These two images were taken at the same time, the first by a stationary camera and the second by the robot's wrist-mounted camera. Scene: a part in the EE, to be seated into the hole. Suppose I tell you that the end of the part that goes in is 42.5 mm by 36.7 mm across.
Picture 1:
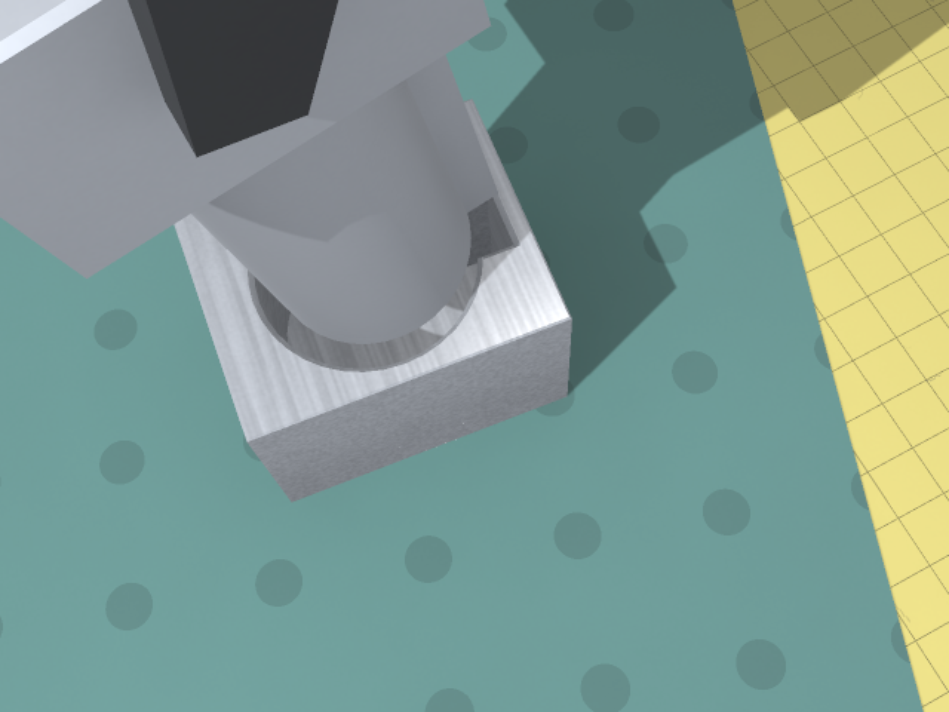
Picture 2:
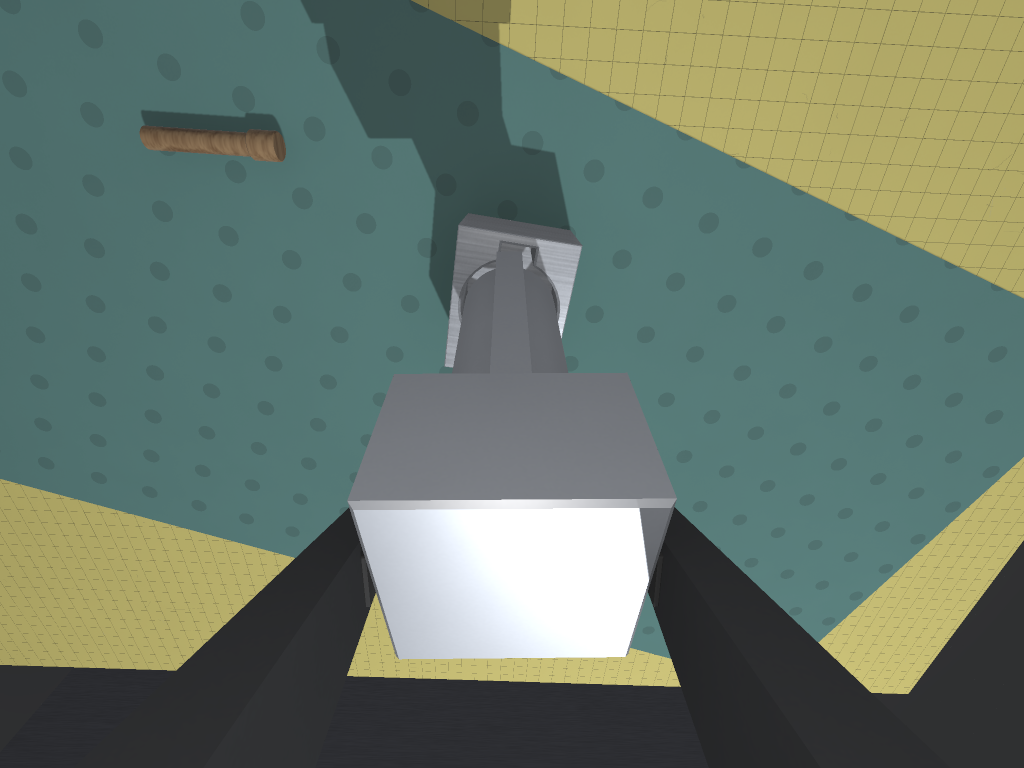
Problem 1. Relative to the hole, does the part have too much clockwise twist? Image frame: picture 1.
No.
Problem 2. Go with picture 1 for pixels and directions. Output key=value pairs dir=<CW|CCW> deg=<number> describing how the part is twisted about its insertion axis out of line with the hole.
dir=CCW deg=9.0
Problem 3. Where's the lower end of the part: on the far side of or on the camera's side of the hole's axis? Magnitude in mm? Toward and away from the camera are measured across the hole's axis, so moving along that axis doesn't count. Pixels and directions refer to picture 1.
0 mm
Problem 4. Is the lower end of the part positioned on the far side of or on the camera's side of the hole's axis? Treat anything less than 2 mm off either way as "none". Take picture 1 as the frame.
none
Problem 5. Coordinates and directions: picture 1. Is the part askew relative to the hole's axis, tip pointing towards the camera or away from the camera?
away
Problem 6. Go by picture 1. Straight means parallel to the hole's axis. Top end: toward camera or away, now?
toward
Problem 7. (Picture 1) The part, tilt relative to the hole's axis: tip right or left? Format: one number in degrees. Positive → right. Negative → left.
+8.0
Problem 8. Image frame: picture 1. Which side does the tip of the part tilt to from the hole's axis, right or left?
right
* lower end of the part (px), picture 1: [371, 247]
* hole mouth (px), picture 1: [364, 261]
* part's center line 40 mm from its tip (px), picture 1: [305, 153]
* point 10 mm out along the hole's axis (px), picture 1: [357, 236]
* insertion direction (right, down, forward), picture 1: [0.05, 0.36, 0.93]
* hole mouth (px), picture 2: [508, 310]
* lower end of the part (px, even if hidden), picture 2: [509, 308]
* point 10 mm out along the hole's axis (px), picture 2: [508, 317]
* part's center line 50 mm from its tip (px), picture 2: [510, 377]
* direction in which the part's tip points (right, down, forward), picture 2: [-0.01, -0.57, 0.82]
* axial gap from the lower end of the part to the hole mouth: 4 mm
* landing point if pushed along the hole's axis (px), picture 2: [509, 305]
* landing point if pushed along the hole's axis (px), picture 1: [374, 257]
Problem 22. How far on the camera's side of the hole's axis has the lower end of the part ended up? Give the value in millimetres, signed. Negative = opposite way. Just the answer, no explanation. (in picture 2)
+2
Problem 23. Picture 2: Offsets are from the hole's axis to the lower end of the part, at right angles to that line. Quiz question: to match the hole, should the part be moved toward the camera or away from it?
Away from it
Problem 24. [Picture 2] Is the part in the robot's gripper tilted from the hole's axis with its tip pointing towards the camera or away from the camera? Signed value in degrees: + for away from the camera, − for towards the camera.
-8.4
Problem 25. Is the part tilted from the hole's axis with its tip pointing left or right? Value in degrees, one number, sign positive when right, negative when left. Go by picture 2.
-1.1
